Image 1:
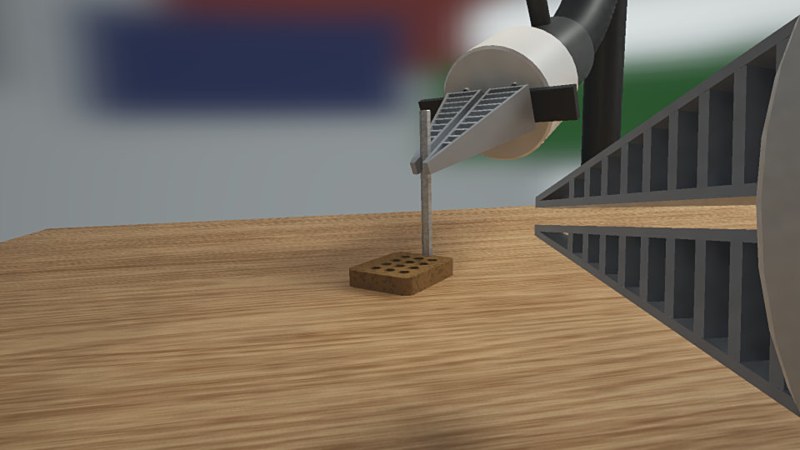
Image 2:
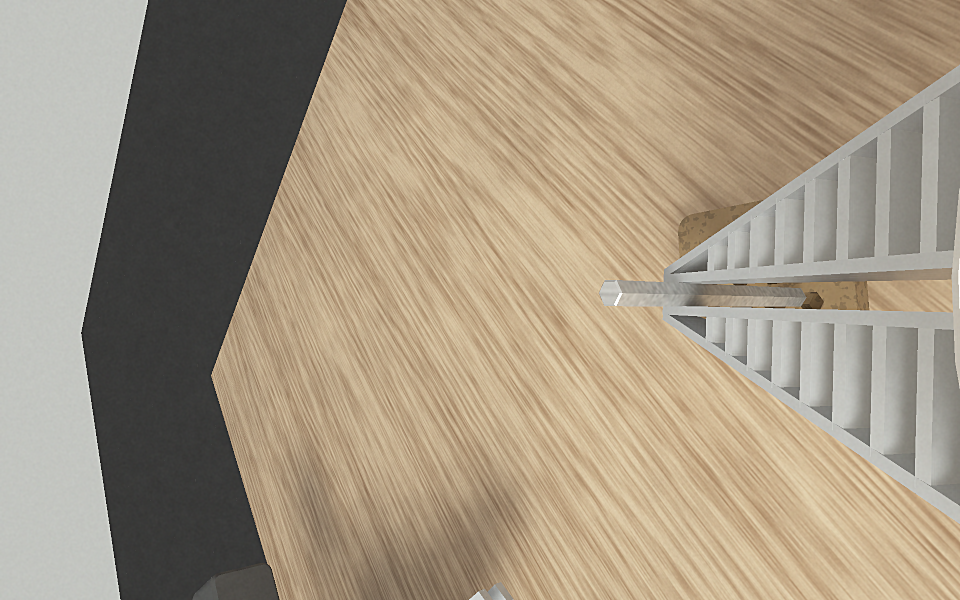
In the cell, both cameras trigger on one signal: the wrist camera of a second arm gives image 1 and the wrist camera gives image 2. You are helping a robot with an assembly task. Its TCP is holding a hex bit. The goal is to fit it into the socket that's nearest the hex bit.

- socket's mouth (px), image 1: [432, 260]
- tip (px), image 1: [427, 255]
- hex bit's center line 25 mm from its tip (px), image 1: [426, 210]
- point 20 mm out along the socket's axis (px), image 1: [431, 224]
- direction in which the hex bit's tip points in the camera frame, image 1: [0.03, 0.98, 0.17]
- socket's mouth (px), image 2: [811, 302]
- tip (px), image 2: [796, 297]
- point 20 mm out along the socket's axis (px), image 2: [777, 300]
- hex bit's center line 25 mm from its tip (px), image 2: [749, 296]
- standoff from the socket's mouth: 2.9 mm
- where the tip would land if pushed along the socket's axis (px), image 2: [800, 297]
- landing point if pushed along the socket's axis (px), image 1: [427, 260]
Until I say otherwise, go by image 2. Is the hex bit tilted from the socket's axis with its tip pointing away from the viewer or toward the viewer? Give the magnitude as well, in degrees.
1° toward
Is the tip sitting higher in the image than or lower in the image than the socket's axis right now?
higher
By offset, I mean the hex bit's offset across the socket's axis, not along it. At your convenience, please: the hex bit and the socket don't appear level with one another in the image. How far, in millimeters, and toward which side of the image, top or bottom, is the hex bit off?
Toward the top, 1.2 mm
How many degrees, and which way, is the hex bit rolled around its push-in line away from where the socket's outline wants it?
5° clockwise.
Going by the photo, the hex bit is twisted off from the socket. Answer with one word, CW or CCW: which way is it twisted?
CW
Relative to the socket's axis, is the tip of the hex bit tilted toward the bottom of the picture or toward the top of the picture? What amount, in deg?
1° up
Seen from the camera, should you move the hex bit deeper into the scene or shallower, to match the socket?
Shallower
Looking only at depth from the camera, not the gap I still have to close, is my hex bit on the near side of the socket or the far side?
It's on the far side.
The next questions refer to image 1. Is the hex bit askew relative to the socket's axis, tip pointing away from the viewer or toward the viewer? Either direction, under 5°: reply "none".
none
